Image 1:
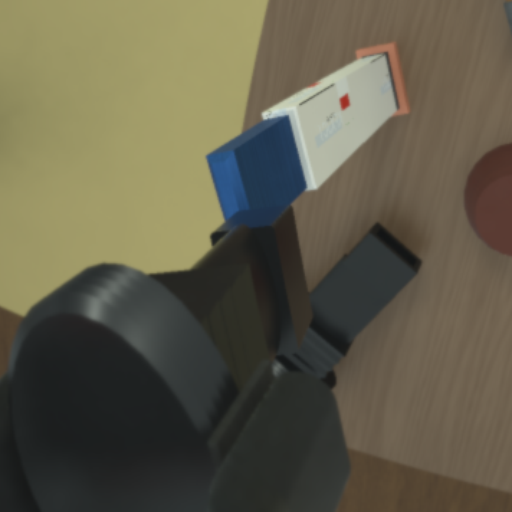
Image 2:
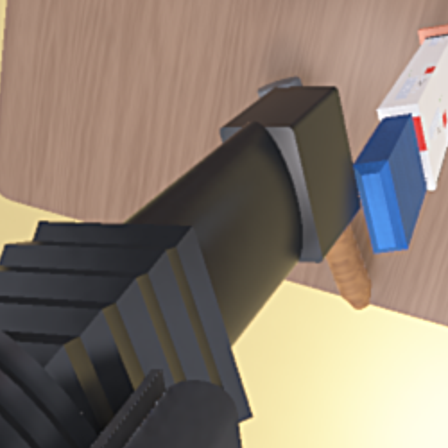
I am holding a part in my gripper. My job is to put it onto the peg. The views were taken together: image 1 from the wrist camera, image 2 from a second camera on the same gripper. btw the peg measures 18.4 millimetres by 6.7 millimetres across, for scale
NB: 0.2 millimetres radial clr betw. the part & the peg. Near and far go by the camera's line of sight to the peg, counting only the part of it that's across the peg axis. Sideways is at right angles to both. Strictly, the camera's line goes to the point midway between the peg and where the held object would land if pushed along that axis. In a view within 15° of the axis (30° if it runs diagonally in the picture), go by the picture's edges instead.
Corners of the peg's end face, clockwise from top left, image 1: (211, 164), (224, 161), (245, 232), (231, 234)
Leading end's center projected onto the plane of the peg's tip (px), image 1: (278, 260)
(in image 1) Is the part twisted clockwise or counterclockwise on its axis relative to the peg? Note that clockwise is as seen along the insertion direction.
Clockwise
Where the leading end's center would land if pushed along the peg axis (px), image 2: (322, 144)
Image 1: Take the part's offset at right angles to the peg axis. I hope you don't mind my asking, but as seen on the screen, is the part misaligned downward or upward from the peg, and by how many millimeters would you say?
Downward, 16 mm
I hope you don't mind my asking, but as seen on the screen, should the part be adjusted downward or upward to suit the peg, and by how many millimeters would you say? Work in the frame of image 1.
Upward, 16 mm
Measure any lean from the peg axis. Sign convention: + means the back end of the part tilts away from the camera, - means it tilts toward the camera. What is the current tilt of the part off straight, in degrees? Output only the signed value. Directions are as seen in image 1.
-12.3
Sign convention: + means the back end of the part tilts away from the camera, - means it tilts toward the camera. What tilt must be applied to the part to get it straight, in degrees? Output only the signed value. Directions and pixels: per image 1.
+12.3
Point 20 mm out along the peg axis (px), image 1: (182, 236)
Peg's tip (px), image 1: (228, 199)
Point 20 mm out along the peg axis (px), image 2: (356, 262)
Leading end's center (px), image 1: (274, 265)
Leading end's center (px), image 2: (318, 149)
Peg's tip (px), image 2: (379, 211)
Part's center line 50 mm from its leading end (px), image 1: (200, 372)
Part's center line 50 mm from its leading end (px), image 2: (139, 335)
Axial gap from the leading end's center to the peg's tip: 3 mm
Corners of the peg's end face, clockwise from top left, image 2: (361, 175), (379, 172), (396, 246), (379, 249)
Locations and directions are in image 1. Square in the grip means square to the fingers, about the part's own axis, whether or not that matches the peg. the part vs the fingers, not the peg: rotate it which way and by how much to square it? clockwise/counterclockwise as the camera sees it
clockwise, 4.9°
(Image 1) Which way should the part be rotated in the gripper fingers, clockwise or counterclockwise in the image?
Clockwise
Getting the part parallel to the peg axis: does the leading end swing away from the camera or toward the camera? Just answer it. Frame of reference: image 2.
Away
